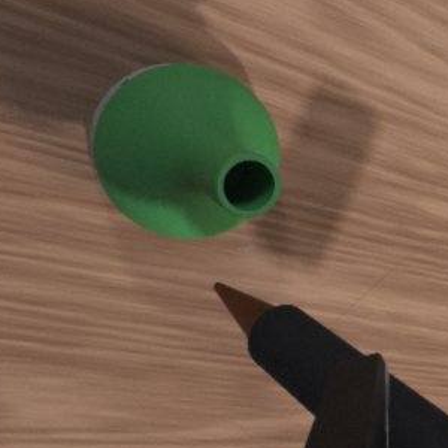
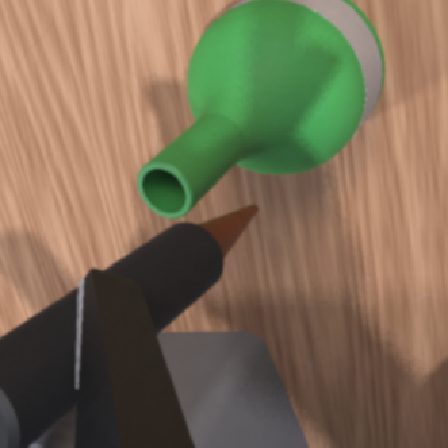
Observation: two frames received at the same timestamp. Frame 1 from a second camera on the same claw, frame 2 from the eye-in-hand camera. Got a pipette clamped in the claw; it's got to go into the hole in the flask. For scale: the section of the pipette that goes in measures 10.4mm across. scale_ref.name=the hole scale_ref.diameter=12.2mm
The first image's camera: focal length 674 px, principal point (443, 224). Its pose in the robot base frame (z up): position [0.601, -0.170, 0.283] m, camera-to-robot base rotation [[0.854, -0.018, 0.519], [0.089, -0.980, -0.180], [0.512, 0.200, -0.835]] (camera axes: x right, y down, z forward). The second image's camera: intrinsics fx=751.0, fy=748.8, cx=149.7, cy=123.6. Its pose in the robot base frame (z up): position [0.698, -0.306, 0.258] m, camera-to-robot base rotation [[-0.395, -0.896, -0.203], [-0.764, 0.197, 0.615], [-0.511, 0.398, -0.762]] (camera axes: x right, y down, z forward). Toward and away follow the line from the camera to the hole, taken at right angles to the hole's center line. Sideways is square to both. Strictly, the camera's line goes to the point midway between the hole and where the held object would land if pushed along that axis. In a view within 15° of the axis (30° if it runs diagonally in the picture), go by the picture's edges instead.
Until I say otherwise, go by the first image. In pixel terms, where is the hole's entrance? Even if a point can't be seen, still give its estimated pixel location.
(249, 185)
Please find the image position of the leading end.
(217, 286)
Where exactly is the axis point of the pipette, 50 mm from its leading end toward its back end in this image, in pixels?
(331, 377)
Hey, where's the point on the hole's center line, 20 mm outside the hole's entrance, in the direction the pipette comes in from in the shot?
(274, 200)
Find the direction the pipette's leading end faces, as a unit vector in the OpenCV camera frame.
[-0.65, -0.27, 0.71]
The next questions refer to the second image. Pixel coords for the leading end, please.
(254, 208)
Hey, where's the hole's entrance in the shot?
(163, 191)
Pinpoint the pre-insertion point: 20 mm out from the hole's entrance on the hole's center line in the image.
(119, 233)
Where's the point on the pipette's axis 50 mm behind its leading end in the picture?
(135, 298)
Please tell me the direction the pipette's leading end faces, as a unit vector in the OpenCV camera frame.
[0.51, -0.21, 0.83]
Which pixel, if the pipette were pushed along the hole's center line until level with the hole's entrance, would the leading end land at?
(258, 204)
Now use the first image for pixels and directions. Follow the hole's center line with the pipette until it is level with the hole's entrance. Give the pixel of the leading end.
(215, 283)
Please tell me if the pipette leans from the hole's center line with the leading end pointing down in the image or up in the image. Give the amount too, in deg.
Up, 6 degrees
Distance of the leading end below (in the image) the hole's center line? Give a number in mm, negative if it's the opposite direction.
23
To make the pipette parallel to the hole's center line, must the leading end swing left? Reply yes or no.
No
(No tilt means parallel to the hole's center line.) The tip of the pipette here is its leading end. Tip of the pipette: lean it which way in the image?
Right
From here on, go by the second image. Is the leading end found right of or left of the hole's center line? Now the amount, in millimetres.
Right, 18 mm
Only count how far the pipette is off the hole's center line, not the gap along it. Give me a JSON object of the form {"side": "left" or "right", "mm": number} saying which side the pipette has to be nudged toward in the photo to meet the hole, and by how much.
{"side": "left", "mm": 18}
